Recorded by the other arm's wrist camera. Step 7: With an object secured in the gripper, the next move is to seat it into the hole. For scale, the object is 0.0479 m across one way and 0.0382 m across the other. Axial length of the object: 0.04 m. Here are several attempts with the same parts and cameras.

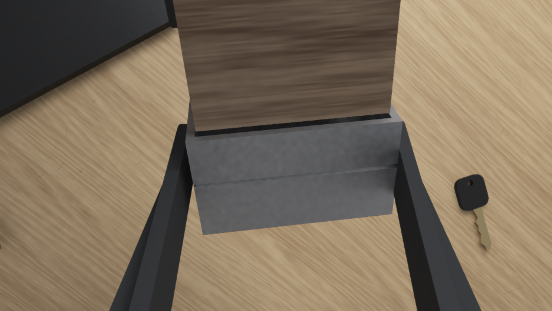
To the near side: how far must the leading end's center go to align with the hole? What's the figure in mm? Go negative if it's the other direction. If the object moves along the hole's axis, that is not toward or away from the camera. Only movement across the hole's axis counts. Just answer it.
0.0

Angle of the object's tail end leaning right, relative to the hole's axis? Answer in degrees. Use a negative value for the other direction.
0

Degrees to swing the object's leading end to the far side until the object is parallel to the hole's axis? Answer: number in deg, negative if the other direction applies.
0
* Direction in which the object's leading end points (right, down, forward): [0.04, 0.82, 0.57]

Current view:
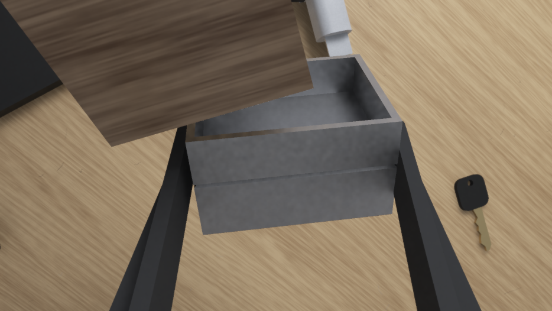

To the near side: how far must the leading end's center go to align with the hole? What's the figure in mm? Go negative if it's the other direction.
-6.2

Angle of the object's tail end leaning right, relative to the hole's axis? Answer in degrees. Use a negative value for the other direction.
-13

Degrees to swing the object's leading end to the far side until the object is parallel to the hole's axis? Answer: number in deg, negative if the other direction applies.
-13
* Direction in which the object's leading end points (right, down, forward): [0.24, 0.64, 0.73]

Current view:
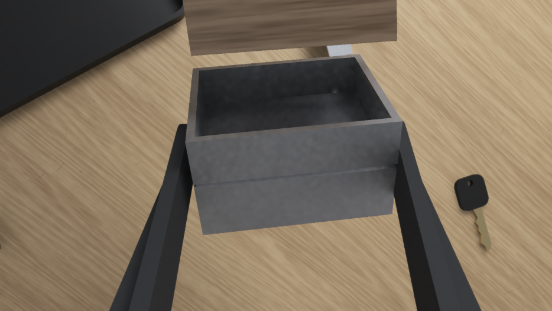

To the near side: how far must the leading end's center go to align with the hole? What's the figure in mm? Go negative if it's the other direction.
+2.5

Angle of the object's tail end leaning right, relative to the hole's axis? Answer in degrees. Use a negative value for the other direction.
-3

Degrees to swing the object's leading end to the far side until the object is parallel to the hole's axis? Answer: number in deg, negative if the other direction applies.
+16
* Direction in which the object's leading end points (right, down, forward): [0.09, 0.94, 0.32]

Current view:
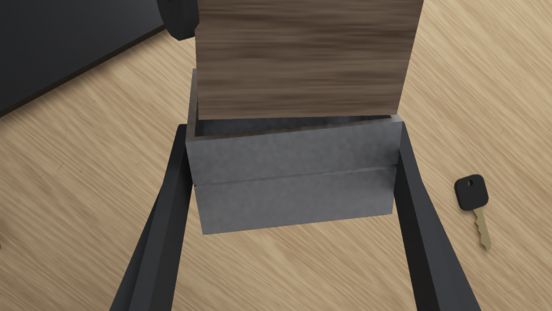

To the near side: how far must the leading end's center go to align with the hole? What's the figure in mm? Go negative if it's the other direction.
-2.3

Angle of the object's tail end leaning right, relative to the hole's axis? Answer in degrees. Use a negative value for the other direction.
+6

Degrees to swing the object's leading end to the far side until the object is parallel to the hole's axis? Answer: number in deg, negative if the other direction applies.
-2
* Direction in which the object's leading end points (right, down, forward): [-0.07, 0.80, 0.59]

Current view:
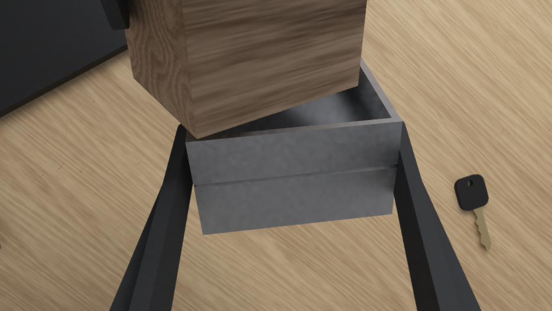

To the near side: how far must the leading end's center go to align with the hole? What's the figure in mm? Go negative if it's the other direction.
-0.7

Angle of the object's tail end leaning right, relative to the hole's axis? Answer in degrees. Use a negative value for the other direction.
+3

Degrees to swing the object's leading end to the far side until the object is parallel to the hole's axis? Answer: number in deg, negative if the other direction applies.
0
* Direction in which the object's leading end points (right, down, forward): [-0.01, 0.82, 0.57]

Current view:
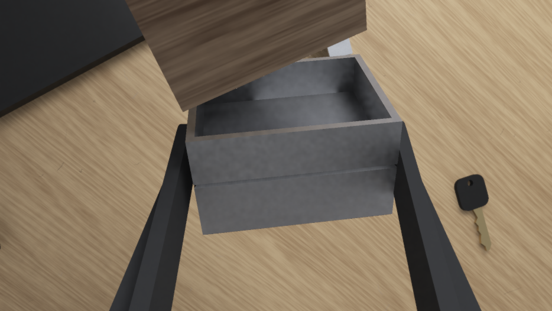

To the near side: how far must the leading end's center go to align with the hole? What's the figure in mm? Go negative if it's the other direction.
+1.4

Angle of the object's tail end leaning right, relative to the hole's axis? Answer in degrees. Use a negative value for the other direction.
-9

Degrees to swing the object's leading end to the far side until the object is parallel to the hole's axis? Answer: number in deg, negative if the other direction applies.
-19
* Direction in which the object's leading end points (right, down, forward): [0.17, 0.58, 0.79]

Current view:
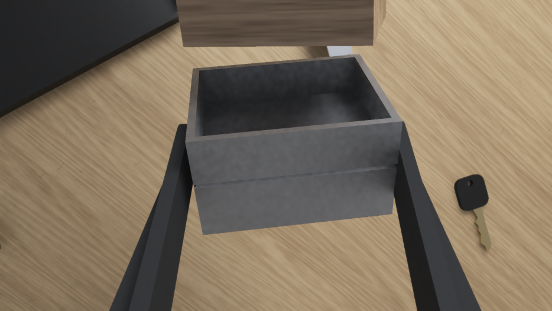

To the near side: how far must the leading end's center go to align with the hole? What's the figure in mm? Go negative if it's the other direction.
+8.9

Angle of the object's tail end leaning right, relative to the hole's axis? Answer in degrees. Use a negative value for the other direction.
-1

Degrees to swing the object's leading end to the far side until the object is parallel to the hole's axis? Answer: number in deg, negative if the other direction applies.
+8
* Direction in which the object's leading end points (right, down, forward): [0.07, 0.89, 0.44]

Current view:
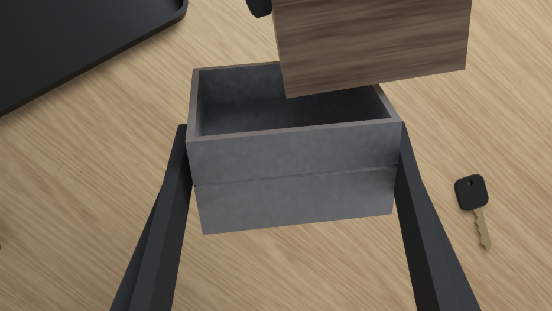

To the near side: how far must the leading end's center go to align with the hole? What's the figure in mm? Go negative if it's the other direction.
+16.1

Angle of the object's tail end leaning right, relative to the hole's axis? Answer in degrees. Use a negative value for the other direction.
-5

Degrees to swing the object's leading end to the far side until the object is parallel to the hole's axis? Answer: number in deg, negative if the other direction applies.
-3
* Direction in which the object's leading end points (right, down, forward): [0.13, 0.79, 0.59]
